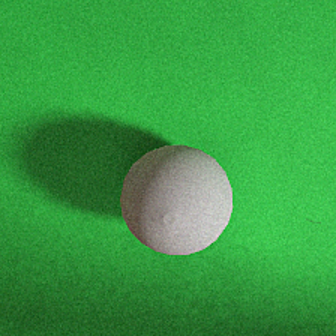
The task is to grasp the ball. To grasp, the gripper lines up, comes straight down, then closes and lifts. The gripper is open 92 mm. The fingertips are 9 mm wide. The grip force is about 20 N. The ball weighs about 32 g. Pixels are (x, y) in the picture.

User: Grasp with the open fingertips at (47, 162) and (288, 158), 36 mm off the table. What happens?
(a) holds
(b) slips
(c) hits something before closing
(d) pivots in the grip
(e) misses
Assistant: b
